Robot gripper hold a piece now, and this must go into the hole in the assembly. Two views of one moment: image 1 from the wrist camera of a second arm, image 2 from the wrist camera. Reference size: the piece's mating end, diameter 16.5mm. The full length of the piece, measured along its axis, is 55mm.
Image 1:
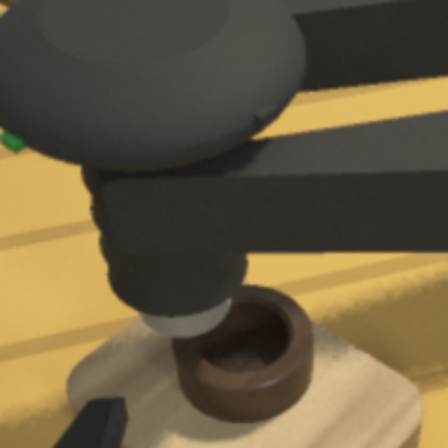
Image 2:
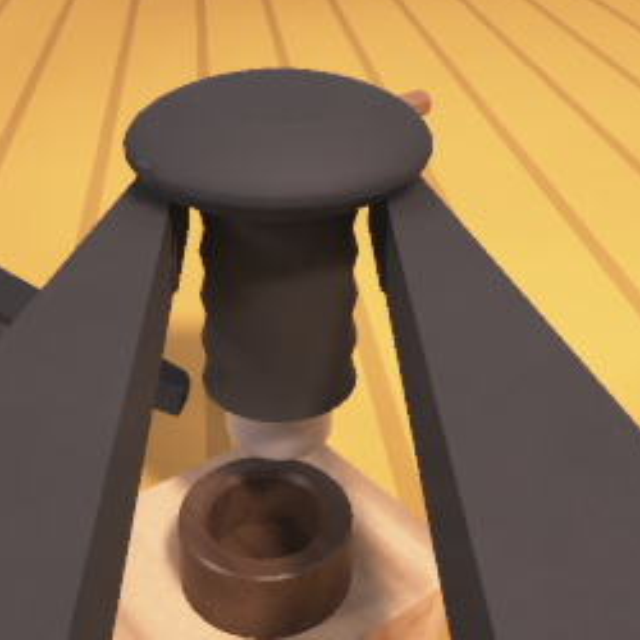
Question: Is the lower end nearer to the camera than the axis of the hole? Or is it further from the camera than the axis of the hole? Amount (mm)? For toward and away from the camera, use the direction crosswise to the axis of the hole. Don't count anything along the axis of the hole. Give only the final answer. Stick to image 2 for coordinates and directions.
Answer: 9 mm further

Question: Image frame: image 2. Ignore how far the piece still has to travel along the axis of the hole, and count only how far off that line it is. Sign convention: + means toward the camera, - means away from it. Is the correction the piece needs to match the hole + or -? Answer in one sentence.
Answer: The correction is +.
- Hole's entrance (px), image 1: (242, 333)
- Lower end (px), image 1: (184, 304)
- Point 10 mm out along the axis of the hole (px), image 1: (238, 295)
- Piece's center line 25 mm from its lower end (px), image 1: (165, 193)
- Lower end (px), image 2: (279, 427)
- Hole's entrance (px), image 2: (265, 511)
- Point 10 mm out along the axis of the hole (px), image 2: (264, 453)
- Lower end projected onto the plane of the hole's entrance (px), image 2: (280, 468)
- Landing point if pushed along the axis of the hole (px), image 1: (189, 333)

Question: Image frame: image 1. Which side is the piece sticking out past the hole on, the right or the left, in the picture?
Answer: left

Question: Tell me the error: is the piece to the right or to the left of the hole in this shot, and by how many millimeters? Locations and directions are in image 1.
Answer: To the left, 10 millimeters
